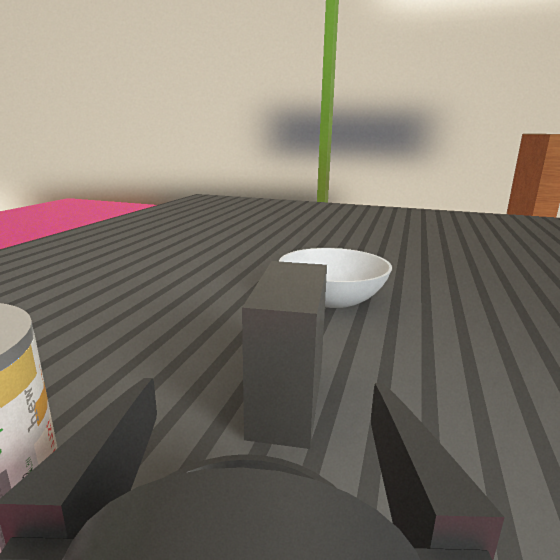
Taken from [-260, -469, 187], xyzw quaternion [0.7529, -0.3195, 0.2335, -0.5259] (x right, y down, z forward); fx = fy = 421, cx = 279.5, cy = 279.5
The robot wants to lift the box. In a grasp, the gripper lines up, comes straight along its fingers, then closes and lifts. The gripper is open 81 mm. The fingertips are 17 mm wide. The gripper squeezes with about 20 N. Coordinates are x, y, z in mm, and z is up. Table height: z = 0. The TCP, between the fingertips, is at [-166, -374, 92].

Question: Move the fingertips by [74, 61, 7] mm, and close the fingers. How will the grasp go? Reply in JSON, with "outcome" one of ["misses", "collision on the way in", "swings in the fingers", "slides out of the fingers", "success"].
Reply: {"outcome": "success"}
